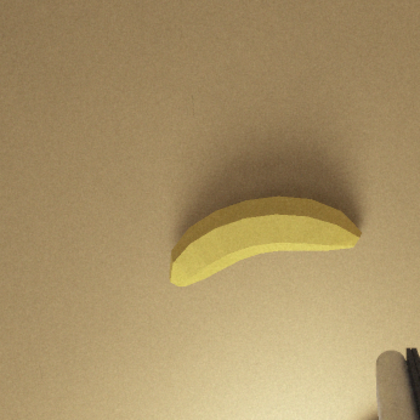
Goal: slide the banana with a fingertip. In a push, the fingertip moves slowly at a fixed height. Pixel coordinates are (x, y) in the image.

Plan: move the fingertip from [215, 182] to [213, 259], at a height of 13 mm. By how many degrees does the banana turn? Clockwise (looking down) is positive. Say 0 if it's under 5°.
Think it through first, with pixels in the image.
In the image, it goes mostly down.
The center of mass is at [256, 235].
The push's line passes left of the center of mass.
Pushing down, left of the center of mass, turns it counterclockwise.
Answer: -35
